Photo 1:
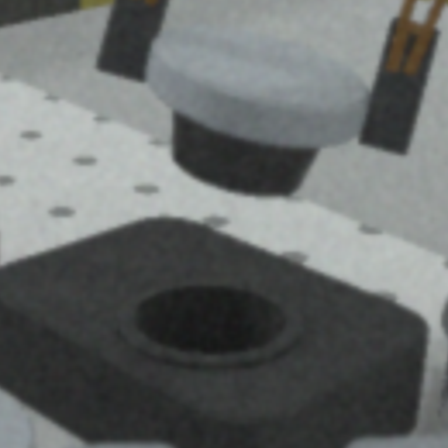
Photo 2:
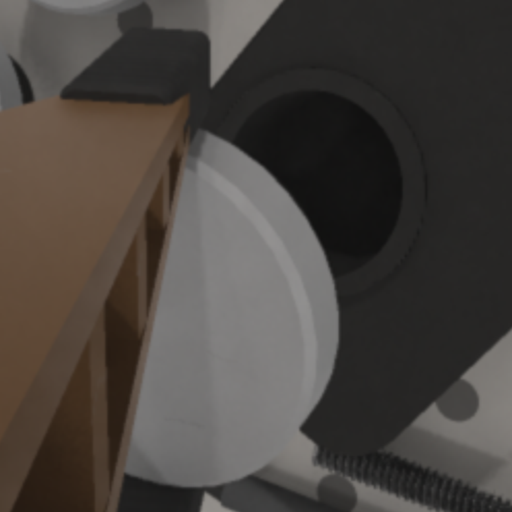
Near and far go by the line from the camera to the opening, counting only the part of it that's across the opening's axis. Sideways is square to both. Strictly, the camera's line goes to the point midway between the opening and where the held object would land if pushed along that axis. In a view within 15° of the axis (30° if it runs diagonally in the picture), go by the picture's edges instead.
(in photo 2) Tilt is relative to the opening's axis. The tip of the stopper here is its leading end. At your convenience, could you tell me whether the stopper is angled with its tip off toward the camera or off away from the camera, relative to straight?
Toward
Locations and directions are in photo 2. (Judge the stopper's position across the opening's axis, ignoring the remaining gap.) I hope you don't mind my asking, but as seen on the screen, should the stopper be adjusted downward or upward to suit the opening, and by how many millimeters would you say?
Upward, 4 mm
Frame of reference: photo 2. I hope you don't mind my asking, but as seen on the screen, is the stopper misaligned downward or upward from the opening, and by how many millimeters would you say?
Downward, 4 mm
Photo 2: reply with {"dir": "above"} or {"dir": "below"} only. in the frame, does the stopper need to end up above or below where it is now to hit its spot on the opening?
{"dir": "above"}
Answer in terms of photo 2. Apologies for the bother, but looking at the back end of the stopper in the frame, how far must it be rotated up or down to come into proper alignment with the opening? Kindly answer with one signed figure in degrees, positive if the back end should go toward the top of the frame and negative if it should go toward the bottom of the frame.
+10°
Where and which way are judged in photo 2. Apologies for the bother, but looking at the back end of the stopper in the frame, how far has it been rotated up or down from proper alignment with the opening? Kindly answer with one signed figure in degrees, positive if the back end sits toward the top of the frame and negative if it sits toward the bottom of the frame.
-10°
